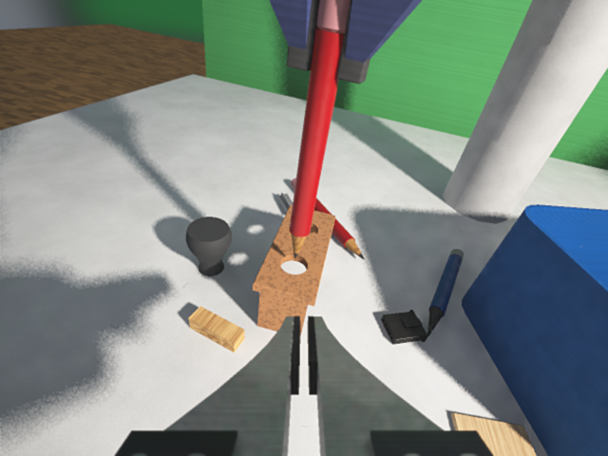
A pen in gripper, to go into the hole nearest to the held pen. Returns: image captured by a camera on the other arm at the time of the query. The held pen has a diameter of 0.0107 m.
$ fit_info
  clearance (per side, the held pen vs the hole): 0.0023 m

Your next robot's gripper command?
It's lined up and straight, so slide it straight in.
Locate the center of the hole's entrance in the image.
[294, 264]
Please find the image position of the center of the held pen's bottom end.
[295, 257]
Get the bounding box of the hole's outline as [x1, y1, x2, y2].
[280, 254, 307, 274]
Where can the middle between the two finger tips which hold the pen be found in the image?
[325, 73]
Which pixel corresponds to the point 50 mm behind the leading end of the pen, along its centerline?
[308, 177]
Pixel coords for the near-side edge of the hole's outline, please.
[292, 274]
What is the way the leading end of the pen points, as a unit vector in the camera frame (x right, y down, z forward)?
[-0.13, 0.78, 0.61]
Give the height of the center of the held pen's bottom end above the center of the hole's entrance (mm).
4.8 mm
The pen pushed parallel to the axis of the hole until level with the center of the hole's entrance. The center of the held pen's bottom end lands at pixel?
[294, 264]
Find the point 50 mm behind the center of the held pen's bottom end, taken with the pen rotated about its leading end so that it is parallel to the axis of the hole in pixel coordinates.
[308, 177]
